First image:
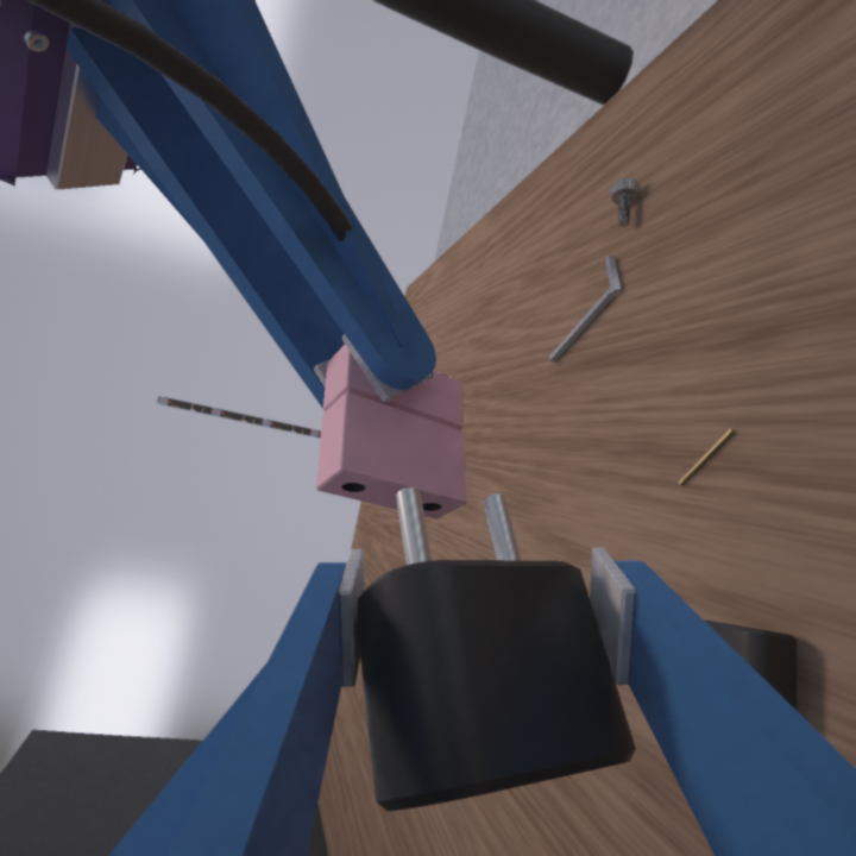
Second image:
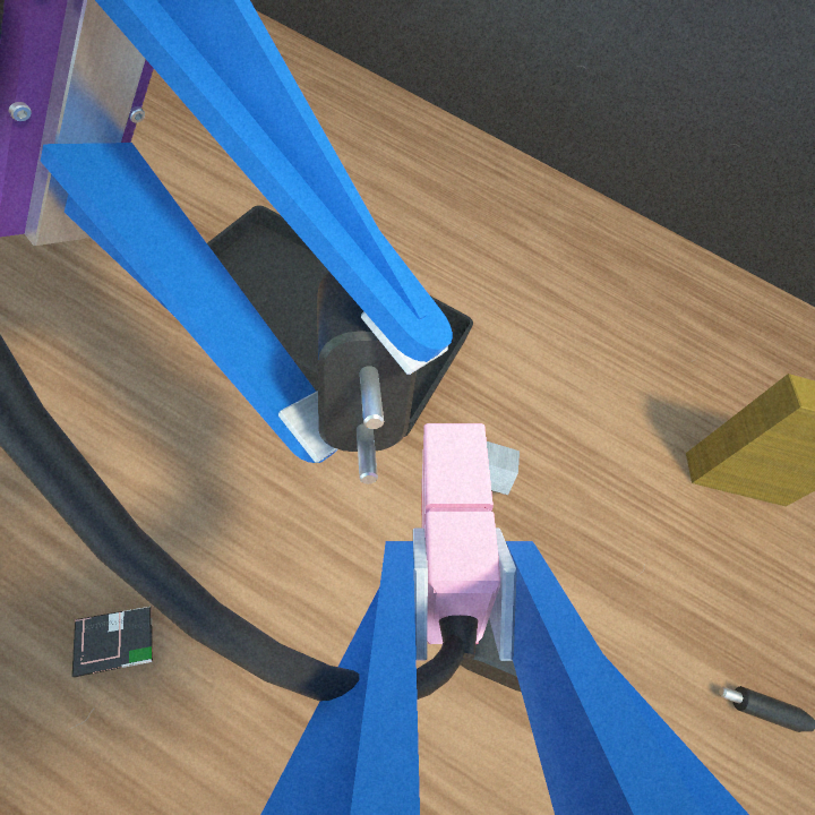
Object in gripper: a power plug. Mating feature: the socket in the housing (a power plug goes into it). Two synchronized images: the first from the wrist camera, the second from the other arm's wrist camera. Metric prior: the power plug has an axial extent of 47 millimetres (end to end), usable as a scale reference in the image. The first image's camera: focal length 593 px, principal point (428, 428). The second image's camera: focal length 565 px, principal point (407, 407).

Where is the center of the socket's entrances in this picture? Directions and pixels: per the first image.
(393, 497)
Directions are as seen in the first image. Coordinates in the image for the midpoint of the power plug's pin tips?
(452, 494)
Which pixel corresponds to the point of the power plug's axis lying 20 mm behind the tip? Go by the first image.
(474, 600)
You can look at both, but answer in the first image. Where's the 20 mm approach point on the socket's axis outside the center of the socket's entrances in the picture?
(391, 593)
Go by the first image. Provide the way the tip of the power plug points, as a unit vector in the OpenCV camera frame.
[-0.17, -0.85, 0.50]
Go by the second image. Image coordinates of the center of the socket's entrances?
(449, 465)
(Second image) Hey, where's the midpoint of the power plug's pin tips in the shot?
(371, 453)
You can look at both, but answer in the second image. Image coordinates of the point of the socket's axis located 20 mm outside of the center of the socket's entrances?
(445, 393)
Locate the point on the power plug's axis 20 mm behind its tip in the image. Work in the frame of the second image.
(365, 392)
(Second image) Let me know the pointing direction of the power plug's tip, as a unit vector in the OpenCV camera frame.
[0.11, 0.70, -0.70]
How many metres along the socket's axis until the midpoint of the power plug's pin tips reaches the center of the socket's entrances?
0.0047 m
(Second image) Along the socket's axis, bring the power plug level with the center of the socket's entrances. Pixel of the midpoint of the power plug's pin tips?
(370, 471)
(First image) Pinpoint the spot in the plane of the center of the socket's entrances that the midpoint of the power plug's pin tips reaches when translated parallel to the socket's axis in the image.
(451, 471)
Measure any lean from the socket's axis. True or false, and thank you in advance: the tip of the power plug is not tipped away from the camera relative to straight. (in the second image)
True
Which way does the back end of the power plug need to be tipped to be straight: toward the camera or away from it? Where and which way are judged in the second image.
The back end needs to be tipped toward the camera.
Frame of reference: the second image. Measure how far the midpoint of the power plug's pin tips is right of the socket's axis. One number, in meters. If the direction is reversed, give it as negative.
-0.0172
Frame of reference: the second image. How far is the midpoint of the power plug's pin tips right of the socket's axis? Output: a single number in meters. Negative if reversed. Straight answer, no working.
-0.0172
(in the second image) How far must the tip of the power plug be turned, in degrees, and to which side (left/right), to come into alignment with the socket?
7 degrees, left
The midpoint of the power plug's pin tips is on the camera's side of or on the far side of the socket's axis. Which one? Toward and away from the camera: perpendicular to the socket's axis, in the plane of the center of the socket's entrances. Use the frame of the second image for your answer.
far side
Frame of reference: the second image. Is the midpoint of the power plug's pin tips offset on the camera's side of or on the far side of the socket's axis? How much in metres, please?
0.0024 m to the far side
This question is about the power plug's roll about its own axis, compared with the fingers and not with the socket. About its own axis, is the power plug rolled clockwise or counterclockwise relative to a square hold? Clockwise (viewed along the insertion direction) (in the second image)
clockwise
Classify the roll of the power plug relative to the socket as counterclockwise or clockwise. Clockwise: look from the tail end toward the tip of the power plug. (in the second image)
counterclockwise
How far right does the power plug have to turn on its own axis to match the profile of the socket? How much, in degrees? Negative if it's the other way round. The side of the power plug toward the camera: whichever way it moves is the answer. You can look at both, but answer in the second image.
-6
